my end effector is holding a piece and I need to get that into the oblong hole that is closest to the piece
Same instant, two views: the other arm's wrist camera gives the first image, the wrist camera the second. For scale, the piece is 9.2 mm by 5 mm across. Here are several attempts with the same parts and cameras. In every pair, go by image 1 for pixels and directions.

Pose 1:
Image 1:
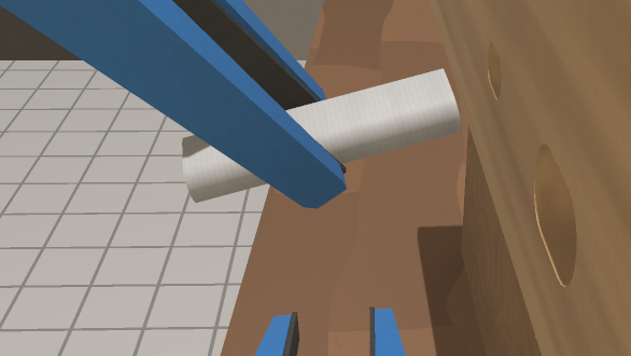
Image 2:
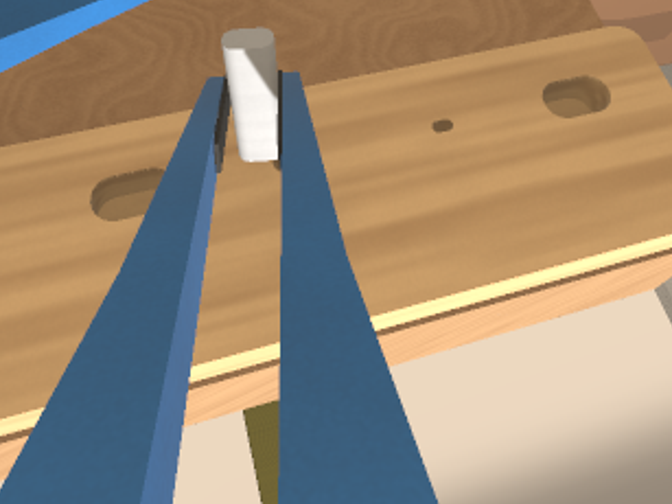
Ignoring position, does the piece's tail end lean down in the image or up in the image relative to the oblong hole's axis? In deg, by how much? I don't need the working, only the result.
13° down

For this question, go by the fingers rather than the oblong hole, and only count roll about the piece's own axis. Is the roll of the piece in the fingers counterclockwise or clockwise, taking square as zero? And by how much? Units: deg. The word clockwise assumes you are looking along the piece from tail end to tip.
0°

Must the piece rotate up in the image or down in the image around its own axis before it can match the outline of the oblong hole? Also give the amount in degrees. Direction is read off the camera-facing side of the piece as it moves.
13° up

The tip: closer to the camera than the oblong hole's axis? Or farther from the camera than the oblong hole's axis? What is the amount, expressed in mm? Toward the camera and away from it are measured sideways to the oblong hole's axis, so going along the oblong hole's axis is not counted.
6.6 mm closer

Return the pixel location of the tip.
[452, 99]

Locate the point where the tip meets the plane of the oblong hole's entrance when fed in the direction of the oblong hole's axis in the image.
[504, 98]

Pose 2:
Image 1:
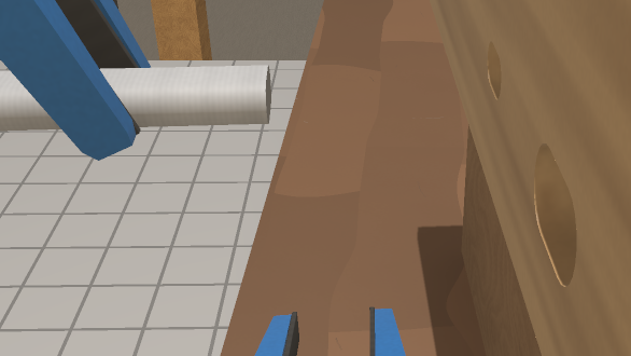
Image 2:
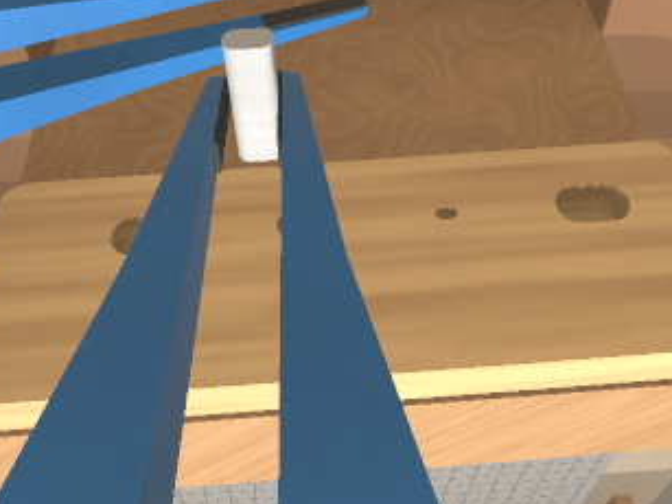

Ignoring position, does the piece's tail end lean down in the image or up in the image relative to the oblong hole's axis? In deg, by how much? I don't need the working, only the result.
0°

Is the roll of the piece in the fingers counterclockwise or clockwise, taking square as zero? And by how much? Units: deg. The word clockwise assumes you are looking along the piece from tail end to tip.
0°

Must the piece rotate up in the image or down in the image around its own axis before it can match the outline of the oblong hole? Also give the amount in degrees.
0°

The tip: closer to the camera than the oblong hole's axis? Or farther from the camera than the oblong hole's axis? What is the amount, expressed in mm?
5.7 mm closer

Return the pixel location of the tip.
[268, 94]

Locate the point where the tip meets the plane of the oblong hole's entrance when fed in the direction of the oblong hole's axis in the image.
[502, 88]
